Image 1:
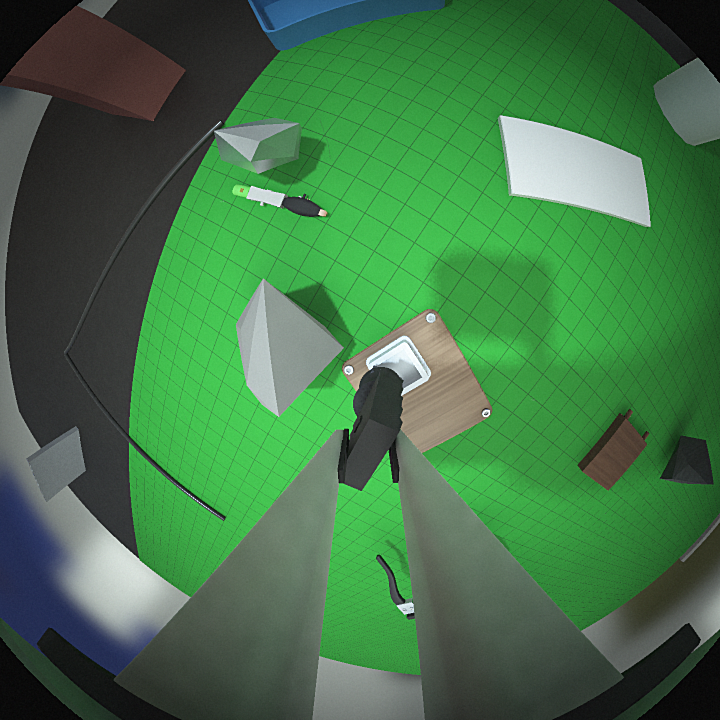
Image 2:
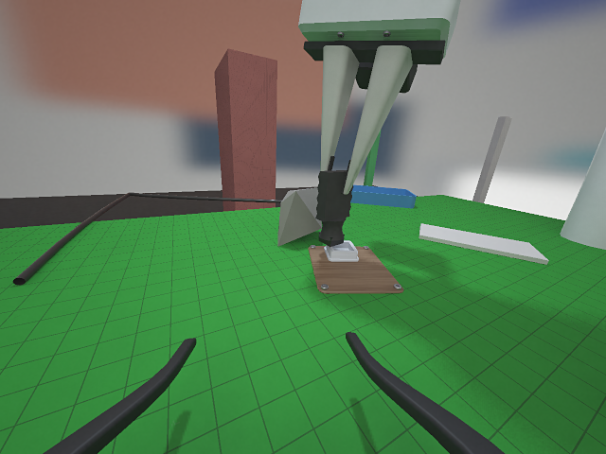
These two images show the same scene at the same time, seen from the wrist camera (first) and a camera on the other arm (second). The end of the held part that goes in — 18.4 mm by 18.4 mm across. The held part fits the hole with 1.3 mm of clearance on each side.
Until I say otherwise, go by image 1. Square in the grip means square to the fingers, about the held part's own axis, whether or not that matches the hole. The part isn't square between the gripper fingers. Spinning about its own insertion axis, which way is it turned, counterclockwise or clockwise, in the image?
clockwise
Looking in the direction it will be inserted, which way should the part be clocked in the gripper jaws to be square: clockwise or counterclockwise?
Counterclockwise
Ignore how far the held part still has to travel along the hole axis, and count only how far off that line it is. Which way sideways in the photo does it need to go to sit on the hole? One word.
right
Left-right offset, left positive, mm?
9.4 mm
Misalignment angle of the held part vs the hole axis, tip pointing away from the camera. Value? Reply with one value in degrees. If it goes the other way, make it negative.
-1
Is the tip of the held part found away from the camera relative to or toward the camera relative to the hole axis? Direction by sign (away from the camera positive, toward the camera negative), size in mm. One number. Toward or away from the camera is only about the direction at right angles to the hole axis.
7.1
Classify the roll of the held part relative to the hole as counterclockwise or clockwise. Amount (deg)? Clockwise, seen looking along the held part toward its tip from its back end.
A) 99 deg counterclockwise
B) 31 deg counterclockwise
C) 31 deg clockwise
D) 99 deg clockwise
B
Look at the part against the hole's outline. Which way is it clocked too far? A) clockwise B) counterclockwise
B
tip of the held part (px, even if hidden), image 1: (381, 383)
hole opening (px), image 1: (398, 372)
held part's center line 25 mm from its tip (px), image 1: (377, 402)
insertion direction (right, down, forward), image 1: [0.14, -0.30, 0.94]
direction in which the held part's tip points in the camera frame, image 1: [0.15, -0.30, 0.94]
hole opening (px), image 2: (341, 245)
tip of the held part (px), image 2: (330, 242)
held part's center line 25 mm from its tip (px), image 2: (332, 219)
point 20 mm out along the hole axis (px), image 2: (343, 228)
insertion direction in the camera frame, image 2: [-0.05, 0.94, 0.34]
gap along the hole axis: 3.9 mm
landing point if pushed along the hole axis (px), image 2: (330, 245)
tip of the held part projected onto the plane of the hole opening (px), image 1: (381, 381)
